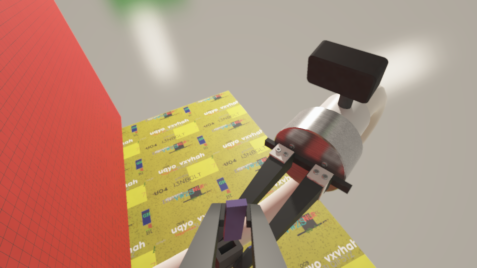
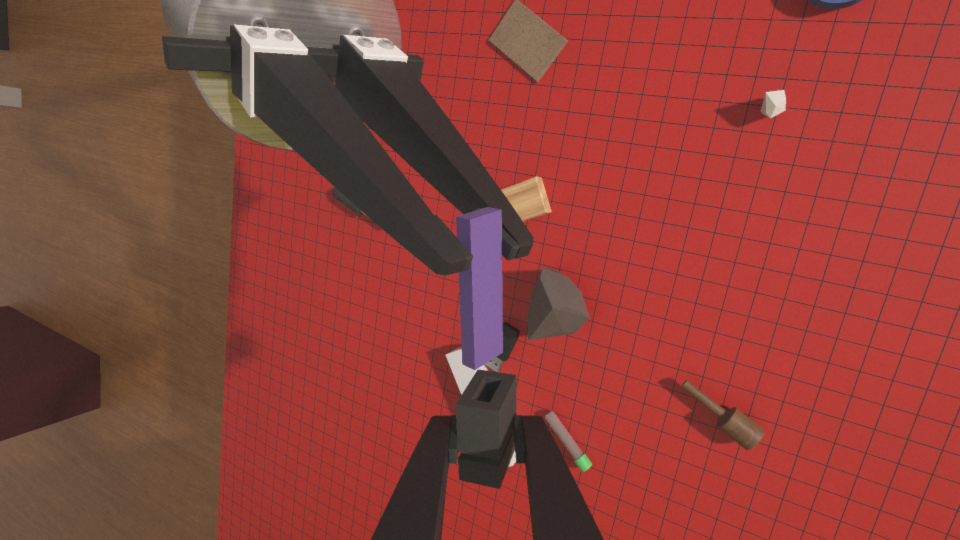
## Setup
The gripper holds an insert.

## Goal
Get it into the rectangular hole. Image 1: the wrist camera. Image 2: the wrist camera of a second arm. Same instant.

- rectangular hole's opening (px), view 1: [227, 247]
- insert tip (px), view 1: [232, 237]
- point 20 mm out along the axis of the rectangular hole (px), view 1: [227, 233]
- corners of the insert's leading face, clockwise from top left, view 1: [223, 234], [240, 232], [241, 239], [223, 241]
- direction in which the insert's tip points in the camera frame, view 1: [-0.08, 0.75, 0.65]
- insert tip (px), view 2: [483, 358]
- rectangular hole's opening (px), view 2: [487, 388]
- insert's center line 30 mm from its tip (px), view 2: [480, 250]
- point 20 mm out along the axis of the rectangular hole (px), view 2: [486, 322]
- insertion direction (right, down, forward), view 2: [0.02, 0.95, 0.32]
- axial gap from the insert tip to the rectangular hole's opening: 11 mm
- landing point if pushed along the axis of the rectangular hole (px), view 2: [483, 395]
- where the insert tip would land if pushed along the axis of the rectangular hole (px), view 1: [231, 244]
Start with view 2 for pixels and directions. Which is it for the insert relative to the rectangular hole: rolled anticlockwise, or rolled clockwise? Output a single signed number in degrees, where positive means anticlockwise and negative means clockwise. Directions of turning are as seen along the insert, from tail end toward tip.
-23
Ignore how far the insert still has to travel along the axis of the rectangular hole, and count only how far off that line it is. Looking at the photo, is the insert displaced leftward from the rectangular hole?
Yes
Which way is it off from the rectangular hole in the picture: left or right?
Left
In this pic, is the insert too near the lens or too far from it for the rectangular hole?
Too near
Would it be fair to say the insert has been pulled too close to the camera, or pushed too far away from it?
pulled
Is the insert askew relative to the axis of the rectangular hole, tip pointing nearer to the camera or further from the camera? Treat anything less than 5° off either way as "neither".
neither
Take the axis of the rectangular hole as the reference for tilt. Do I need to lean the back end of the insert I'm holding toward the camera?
No.
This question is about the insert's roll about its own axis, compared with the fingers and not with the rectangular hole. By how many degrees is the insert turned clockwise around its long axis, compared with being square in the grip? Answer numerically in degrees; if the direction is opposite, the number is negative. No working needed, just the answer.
-10
